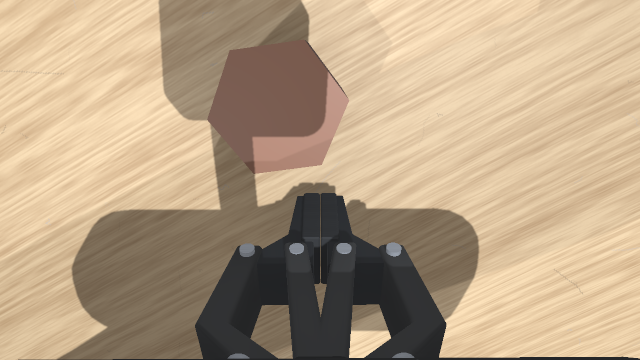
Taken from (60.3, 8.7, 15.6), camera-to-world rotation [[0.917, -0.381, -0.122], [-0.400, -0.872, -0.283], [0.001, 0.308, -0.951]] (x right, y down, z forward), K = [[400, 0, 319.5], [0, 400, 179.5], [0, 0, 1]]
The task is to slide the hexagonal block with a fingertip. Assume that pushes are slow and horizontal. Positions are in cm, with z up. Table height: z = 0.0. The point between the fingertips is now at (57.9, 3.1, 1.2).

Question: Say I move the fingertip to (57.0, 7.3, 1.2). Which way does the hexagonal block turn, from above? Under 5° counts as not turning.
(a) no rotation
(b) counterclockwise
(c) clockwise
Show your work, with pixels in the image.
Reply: The push goes from (320, 215) to (249, 124).
In the image, it goes mostly up.
The center of mass is at (283, 101).
The push's line passes left of the center of mass.
Pushing up, left of the center of mass, turns it clockwise.
Answer: c

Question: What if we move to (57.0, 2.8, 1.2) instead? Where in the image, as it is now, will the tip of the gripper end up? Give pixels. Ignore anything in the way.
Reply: (302, 228)

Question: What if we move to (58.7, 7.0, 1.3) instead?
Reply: (295, 114)
